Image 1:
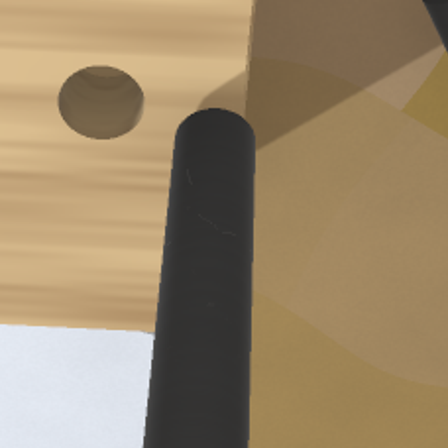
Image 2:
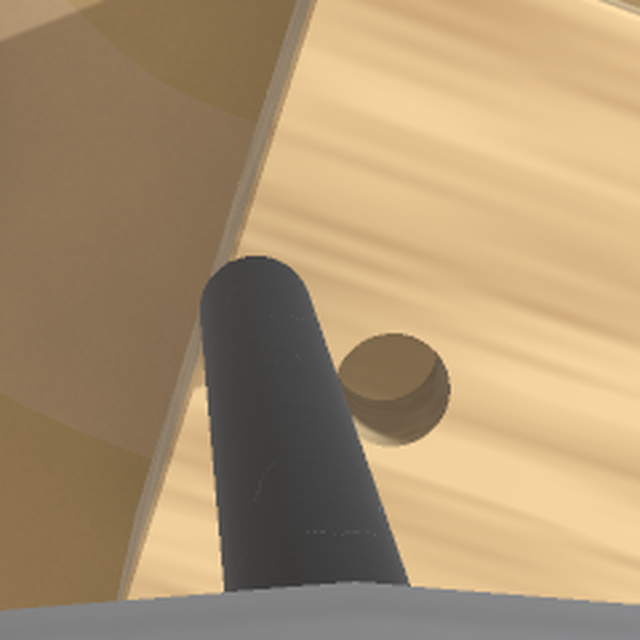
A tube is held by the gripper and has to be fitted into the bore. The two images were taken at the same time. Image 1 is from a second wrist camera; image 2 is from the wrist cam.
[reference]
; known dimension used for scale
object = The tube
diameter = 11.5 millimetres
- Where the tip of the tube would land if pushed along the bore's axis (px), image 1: (214, 132)
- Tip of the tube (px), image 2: (255, 311)
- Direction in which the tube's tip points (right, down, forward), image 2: [-0.10, -0.38, 0.92]

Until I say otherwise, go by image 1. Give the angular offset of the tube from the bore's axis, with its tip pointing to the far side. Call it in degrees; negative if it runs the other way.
-2

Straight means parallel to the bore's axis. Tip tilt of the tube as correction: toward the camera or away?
As correction, the tip should be tilted 2° away from the camera.
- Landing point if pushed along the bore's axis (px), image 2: (256, 306)
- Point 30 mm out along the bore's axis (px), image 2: (410, 483)
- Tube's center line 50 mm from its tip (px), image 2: (287, 458)
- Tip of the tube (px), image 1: (214, 141)
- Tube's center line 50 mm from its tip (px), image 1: (198, 397)

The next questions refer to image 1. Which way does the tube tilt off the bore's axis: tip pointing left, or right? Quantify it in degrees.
Right, 3 degrees
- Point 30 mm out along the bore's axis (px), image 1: (89, 231)
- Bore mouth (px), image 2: (392, 390)

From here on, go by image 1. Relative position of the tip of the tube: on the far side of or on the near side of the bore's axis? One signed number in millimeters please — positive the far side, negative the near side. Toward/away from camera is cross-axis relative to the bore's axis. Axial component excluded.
4.5

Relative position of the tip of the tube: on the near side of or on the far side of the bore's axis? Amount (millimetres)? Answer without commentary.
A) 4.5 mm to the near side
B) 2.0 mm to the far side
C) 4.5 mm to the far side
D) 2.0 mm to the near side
C
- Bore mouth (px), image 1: (101, 103)

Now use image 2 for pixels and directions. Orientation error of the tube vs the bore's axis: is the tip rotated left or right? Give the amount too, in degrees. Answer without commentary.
Left, 3 degrees

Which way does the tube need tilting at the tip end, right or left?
Right
